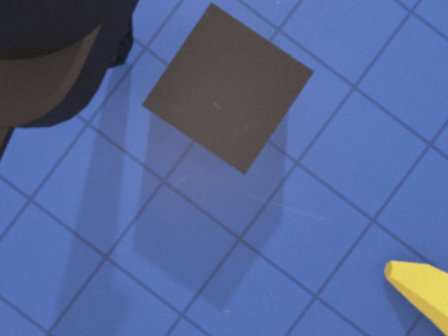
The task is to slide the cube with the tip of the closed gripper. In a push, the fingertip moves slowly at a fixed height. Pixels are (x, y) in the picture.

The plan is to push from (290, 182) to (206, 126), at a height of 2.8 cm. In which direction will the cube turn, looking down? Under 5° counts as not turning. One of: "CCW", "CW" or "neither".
CW
